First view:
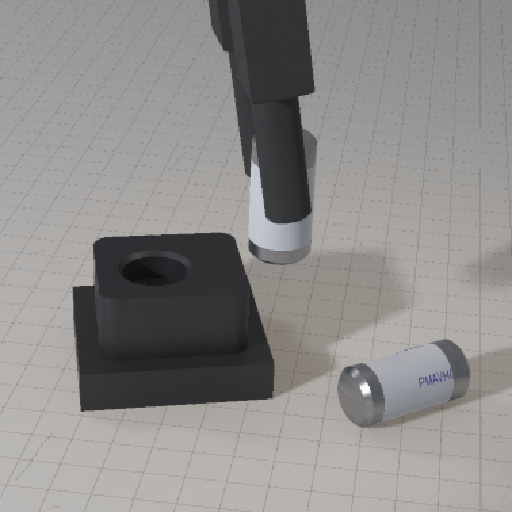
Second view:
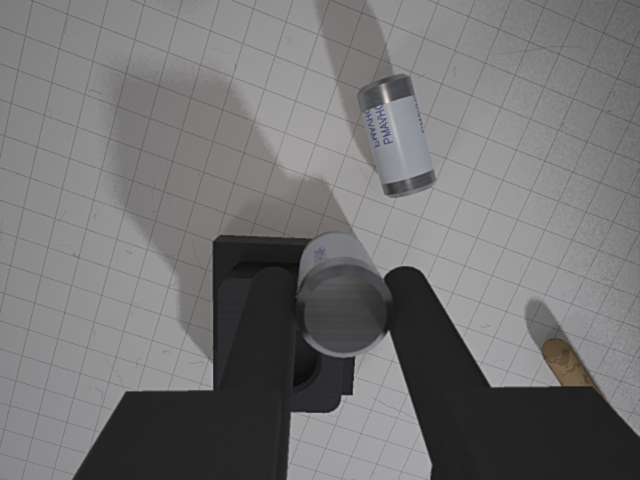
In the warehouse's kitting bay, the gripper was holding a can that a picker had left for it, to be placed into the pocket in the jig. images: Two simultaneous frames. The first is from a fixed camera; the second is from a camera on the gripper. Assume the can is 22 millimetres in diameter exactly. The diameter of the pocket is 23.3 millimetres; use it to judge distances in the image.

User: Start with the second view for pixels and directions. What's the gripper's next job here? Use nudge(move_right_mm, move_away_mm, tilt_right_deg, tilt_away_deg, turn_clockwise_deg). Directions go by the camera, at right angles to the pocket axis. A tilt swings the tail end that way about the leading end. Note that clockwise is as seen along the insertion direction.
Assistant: nudge(-16.1, 41.8, 0, 0, 0)

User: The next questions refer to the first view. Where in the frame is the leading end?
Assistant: (279, 252)

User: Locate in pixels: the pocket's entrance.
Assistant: (155, 267)

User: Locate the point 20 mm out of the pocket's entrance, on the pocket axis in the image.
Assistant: (155, 217)

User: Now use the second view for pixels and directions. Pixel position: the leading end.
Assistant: (334, 262)

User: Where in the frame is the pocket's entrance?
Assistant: (286, 362)

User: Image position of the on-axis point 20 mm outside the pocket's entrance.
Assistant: (282, 392)

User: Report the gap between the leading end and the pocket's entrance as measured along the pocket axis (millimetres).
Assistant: 12 mm

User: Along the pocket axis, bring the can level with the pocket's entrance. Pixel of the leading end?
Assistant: (332, 254)

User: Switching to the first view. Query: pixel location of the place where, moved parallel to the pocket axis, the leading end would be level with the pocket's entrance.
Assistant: (277, 282)

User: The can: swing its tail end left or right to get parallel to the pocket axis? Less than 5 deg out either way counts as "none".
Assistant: none

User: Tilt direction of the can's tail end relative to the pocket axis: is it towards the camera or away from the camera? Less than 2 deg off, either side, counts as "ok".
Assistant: ok
